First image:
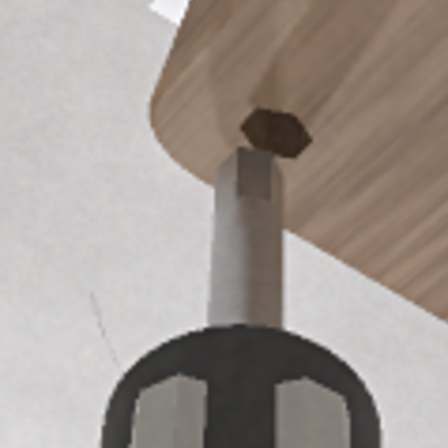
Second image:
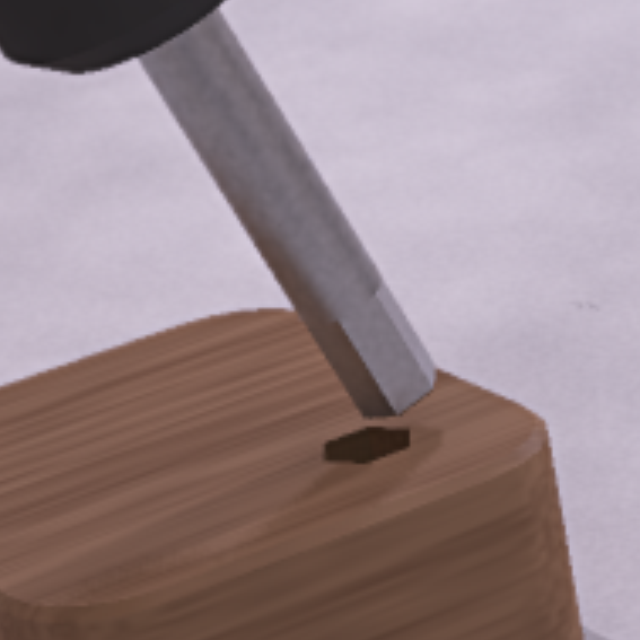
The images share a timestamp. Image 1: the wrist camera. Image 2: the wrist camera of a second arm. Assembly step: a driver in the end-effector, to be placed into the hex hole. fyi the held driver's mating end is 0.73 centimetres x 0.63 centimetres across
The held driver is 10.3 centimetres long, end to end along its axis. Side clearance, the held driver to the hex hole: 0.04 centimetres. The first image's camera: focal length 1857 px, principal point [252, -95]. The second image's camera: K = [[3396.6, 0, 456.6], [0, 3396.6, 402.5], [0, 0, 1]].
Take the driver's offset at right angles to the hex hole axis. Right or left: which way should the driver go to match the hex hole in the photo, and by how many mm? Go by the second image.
Left, 3.5 mm

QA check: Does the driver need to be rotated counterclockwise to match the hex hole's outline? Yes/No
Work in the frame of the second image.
Yes

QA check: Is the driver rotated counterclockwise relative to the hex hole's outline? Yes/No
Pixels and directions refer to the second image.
No

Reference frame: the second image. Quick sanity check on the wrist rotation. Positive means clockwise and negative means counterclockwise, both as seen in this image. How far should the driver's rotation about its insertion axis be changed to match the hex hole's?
-6.3°

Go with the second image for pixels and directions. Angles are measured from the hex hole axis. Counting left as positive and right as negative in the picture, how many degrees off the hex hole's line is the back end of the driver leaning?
19.2°

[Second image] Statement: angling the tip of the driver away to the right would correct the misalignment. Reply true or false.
false

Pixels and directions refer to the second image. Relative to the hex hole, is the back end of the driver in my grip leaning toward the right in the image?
No

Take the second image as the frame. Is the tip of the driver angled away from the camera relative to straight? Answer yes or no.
yes

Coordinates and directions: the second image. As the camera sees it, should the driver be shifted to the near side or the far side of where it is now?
the near side

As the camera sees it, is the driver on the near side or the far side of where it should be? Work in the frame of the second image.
the far side

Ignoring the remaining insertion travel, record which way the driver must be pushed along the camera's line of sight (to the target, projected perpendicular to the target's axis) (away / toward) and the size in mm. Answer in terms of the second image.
Toward, 1.6 mm
